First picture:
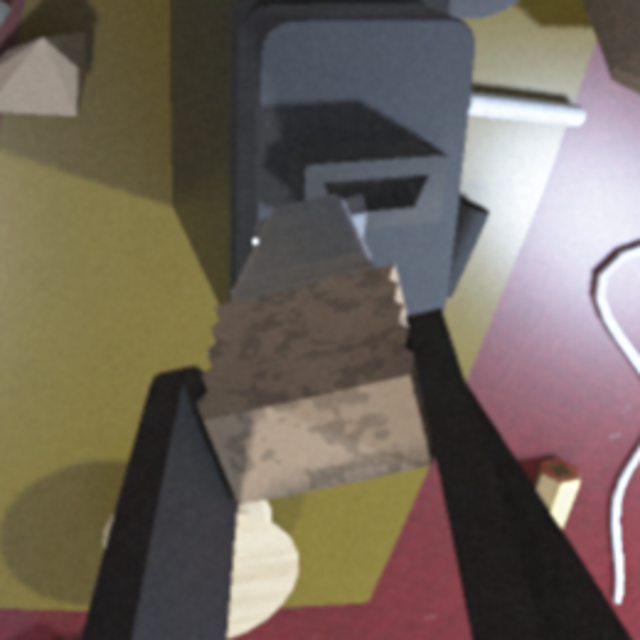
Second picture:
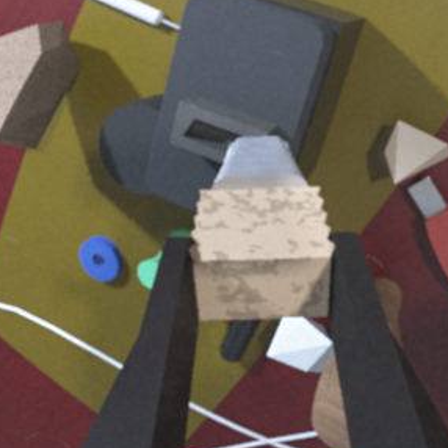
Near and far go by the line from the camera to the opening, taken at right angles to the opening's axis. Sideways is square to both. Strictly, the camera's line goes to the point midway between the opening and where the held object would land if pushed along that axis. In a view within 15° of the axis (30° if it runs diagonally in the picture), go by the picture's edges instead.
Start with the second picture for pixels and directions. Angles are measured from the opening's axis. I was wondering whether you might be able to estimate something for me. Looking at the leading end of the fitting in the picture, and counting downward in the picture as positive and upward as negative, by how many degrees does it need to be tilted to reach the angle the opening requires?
+6°
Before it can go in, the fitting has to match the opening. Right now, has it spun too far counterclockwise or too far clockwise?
counterclockwise
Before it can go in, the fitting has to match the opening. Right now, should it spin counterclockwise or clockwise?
clockwise
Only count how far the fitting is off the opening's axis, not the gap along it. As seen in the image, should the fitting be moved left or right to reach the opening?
Left
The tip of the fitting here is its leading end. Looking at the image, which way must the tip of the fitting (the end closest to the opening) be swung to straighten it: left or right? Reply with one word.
right
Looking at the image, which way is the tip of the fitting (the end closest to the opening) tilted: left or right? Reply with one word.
left
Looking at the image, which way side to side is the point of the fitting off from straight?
Left
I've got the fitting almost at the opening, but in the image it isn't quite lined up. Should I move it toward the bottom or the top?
top
